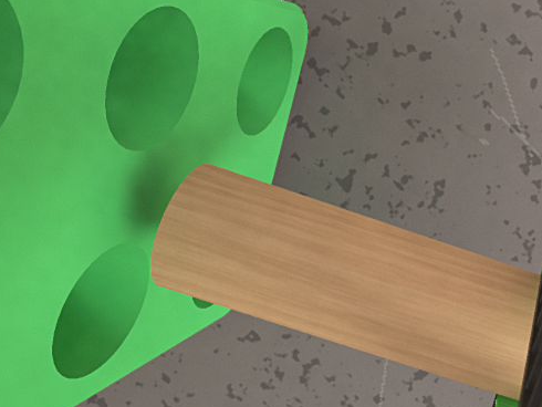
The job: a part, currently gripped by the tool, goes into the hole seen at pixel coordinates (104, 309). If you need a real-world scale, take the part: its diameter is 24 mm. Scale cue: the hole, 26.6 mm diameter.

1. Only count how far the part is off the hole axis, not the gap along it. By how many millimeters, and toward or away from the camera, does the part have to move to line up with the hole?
7 mm away from the camera.
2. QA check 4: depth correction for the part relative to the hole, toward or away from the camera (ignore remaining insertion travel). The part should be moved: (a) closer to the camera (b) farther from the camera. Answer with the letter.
b
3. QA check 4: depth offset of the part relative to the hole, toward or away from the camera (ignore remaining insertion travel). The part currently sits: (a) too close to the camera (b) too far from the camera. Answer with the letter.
a
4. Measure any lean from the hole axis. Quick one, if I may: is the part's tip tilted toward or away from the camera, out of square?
Toward
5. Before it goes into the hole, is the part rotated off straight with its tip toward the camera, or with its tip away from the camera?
It's rotated with its tip toward the camera.
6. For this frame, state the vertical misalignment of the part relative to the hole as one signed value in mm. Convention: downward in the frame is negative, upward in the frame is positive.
+19 mm
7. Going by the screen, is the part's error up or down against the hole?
The error is up on the screen.
